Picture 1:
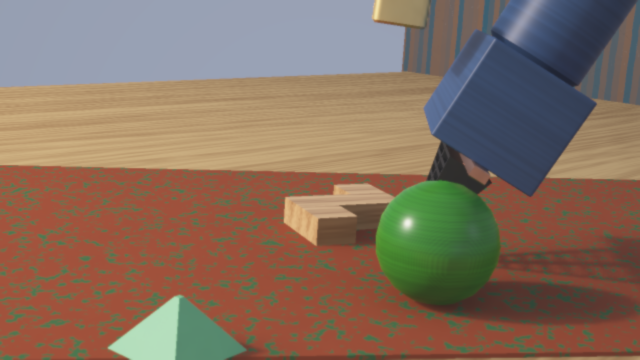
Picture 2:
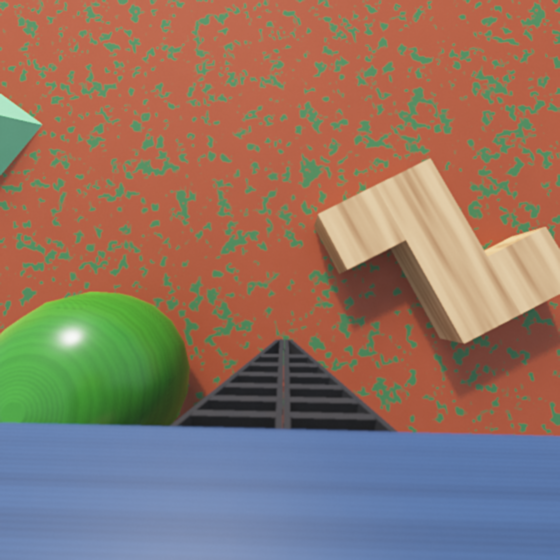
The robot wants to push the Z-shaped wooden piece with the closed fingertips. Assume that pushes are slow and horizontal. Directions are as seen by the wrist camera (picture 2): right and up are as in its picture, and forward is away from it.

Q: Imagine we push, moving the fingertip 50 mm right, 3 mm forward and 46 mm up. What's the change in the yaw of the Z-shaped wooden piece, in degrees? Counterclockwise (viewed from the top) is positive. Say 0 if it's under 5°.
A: -12

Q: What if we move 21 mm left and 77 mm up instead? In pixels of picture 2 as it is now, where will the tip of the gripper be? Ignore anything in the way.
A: (230, 155)

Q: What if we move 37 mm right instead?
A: (376, 345)
